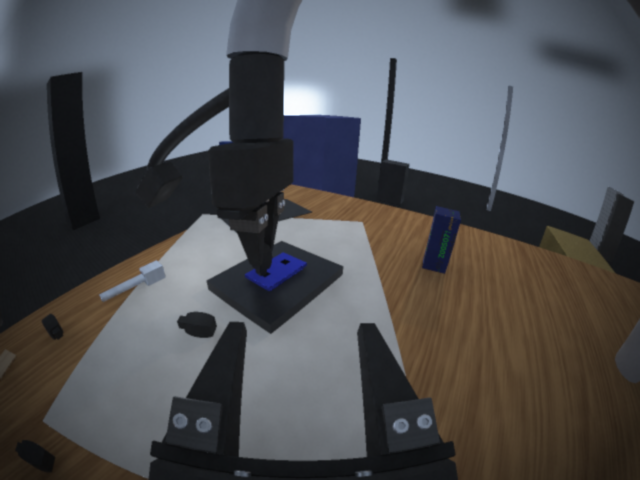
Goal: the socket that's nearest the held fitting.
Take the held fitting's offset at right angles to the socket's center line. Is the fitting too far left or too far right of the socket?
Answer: left
